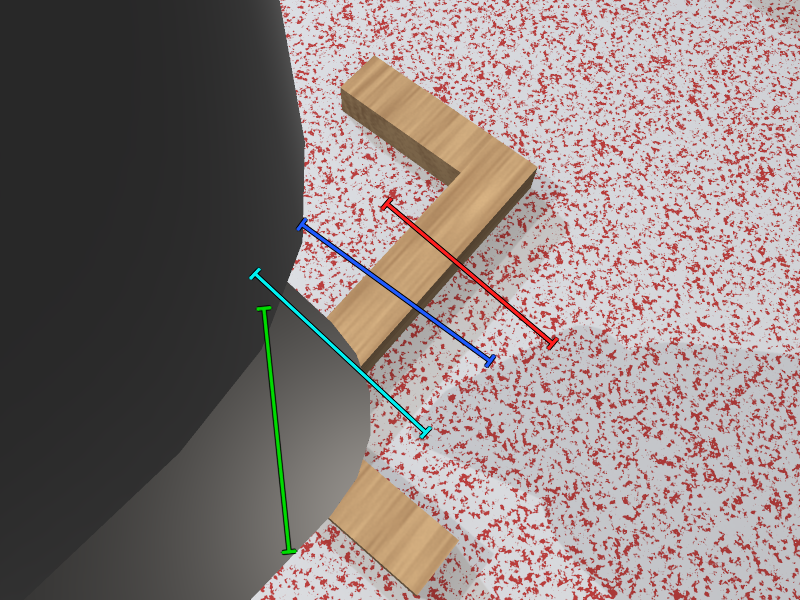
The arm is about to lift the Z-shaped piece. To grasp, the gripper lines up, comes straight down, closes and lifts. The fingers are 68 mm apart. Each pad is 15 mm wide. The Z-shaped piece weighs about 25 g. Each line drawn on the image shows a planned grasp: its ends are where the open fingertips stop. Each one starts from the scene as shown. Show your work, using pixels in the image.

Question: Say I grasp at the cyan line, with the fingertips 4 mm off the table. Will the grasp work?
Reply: Open fingertips: (254, 273) and (425, 432)
Way in: clear.
The fingers overlap it by 8 mm from their tips.
Width at the pads: 16 mm
Once gripped, the pads press on it head-on.
Weight: about 25 g
Center of mass: (392, 295), 22 mm horizontally from the middle of where it's gripped
The pads can hold that.
Answer: Yes.

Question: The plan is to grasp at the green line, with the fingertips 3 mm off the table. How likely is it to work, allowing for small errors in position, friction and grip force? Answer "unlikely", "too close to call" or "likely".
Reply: Open fingertips: (263, 308) and (289, 551)
Way in: clear.
The fingers overlap it by 10 mm from their tips.
They meet a corner or a slope.
That's too steep for friction to hold.
Answer: unlikely
